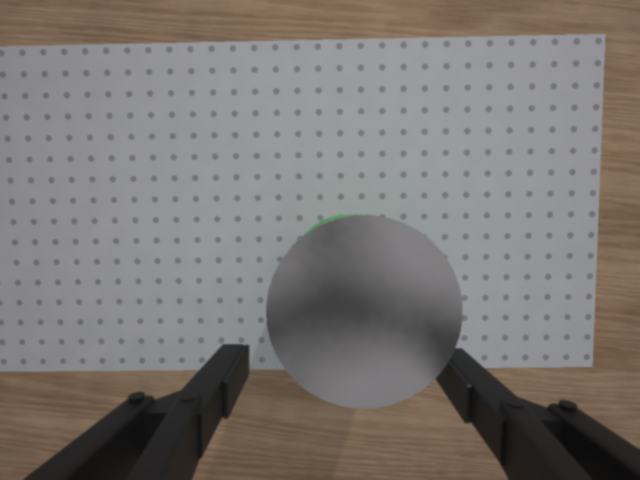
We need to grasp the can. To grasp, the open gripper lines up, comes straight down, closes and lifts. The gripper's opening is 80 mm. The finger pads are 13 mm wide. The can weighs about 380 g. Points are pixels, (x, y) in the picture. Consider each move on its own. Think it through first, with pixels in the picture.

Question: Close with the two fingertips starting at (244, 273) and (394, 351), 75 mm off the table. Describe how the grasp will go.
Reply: Way in: a finger hits the can at (423, 372).
Answer: A finger hits the can on the way in.

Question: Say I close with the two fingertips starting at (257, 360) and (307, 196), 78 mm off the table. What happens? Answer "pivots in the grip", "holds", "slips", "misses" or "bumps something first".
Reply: Way in: clear.
The fingers overlap it by 32 mm from their tips.
They meet a corner or a slope.
That's too steep for friction to hold.
Answer: slips

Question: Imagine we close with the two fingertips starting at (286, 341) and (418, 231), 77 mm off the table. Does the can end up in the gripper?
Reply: Way in: clear.
The fingers overlap it by 33 mm from their tips.
Width at the pads: 73 mm
Once gripped, the pads press on it head-on.
Weight: about 380 g
Center of mass: (353, 285), 4 mm horizontally from the middle of where it's gripped
The pads can hold that.
Answer: Yes.

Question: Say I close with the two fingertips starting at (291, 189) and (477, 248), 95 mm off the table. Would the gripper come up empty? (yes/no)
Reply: Way in: clear.
The fingers overlap it by 15 mm from their tips.
They meet a corner or a slope.
That's too steep for friction to hold.
Answer: yes

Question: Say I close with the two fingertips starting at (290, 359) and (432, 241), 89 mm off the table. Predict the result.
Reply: Way in: clear.
The fingers overlap it by 21 mm from their tips.
Width at the pads: 73 mm
Once gripped, the pads press on it head-on.
Weight: about 380 g
Center of mass: (353, 285), 1 mm horizontally from the middle of where it's gripped
The pads can hold that.
Answer: It's held firmly, and lifts cleanly.

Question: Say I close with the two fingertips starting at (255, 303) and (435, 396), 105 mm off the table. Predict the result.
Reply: Way in: clear.
The fingers overlap it by 5 mm from their tips.
Width at the pads: 70 mm
Once gripped, the pads press on it about 20° from head-on.
Weight: about 380 g
Center of mass: (353, 285), 17 mm horizontally from the middle of where it's gripped
The pads can hold that.
Answer: It's held firmly, and lifts cleanly.
